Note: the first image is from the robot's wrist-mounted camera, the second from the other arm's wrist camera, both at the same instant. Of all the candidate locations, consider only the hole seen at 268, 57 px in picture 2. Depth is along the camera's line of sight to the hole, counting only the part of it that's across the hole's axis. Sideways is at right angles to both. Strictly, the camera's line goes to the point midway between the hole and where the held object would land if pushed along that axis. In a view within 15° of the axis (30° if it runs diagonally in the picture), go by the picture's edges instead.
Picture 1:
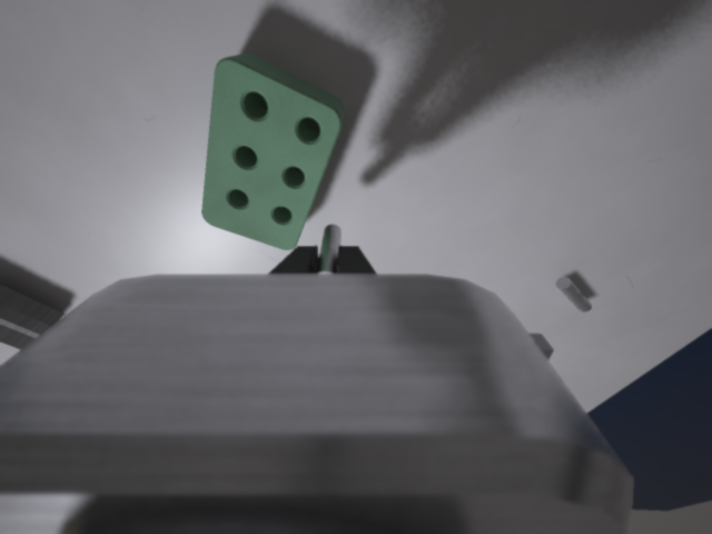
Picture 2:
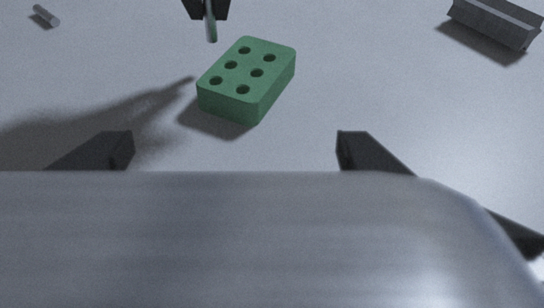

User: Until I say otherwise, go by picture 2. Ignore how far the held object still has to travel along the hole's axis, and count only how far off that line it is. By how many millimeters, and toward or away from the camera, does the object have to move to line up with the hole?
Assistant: 18.8 mm toward the camera.
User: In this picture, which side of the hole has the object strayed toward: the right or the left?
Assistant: It has strayed toward the left.
